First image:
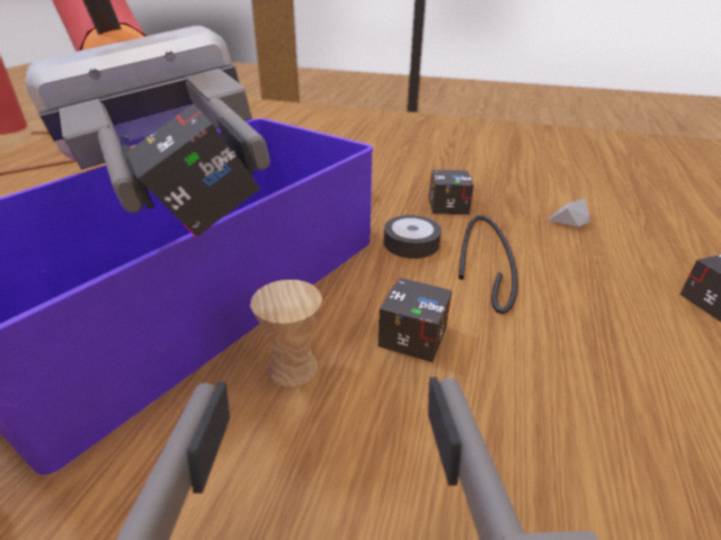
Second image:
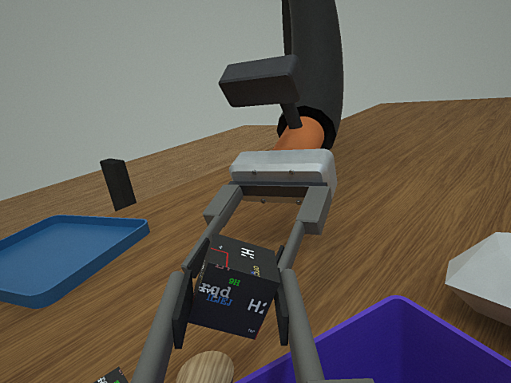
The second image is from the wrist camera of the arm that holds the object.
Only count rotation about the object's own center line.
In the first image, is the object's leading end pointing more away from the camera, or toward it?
Toward

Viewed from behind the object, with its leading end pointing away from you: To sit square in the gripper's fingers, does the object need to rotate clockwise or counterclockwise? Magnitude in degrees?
19.7° counterclockwise
